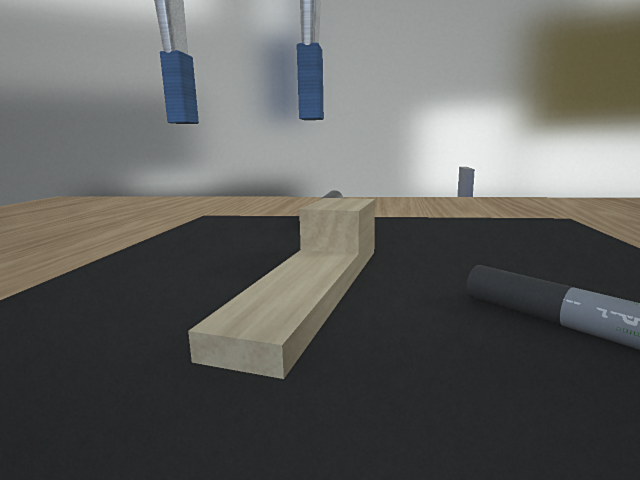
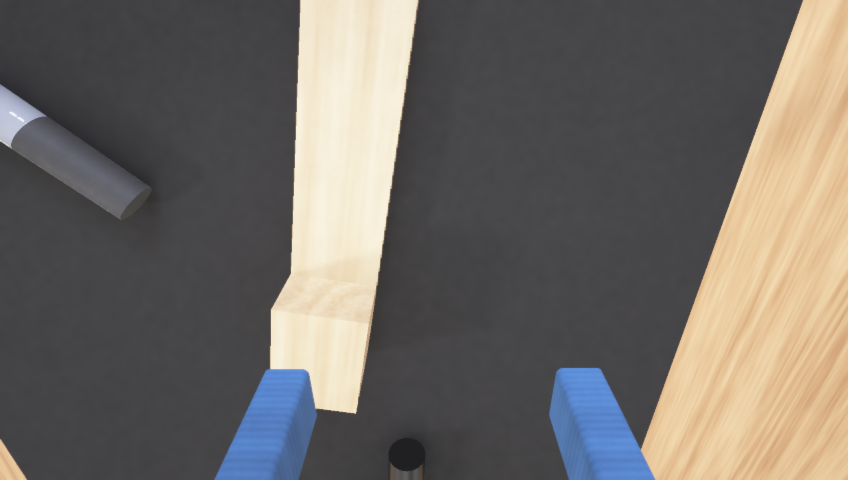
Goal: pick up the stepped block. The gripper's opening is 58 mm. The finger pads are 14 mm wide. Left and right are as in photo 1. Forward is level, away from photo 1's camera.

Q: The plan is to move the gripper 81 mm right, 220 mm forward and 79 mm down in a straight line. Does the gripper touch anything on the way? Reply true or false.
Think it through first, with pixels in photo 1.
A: Path of the gripper's tip: (246, 121) to (360, 203)
Height above the table: 85 mm to 7 mm
After 208 mm, a finger hits the rod at (321, 198).
Answer: true
